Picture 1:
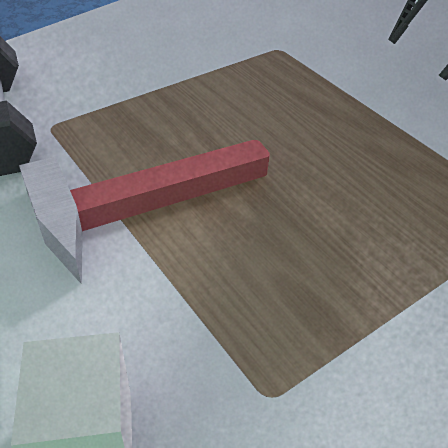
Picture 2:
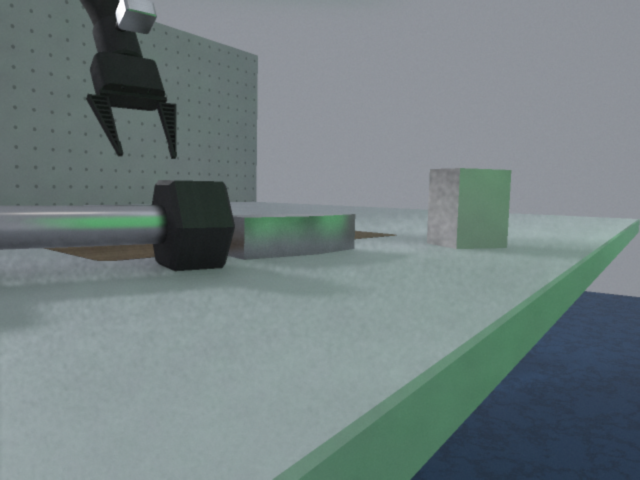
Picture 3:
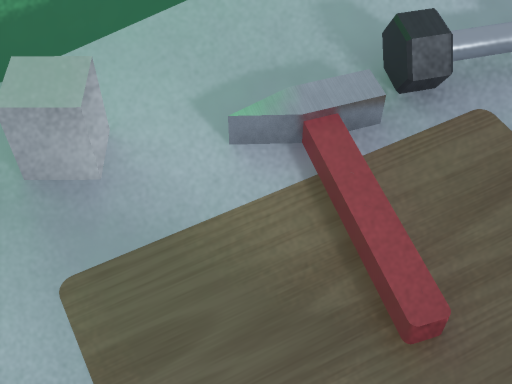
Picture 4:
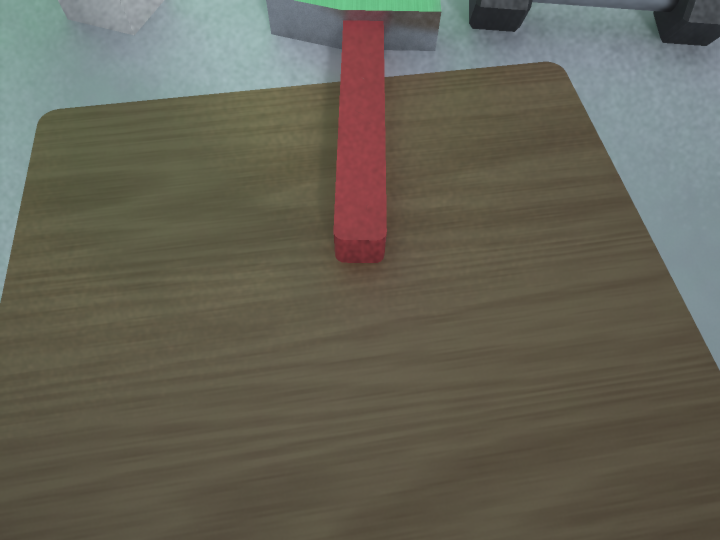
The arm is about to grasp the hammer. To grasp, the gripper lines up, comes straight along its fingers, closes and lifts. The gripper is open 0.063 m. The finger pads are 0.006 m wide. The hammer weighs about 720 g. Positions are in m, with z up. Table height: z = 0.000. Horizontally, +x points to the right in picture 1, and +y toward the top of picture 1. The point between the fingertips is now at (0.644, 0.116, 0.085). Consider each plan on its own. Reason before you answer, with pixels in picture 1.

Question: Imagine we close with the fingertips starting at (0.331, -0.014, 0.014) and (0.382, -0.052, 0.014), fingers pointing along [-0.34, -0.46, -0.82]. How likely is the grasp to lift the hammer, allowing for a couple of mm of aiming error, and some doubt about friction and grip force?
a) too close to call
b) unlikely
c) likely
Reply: Open fingertips: (47, 207) and (102, 243)
Their height above the table: 0.014 m
Way in: a finger hits the hammer at (56, 183).
Answer: b

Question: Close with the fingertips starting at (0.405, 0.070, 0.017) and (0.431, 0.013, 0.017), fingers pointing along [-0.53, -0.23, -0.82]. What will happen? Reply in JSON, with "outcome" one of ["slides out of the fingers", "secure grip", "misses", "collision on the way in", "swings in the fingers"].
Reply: Open fingertips: (148, 143) and (172, 186)
Their height above the table: 0.017 m
Way in: a finger hits the hammer at (182, 181).
Answer: {"outcome": "collision on the way in"}
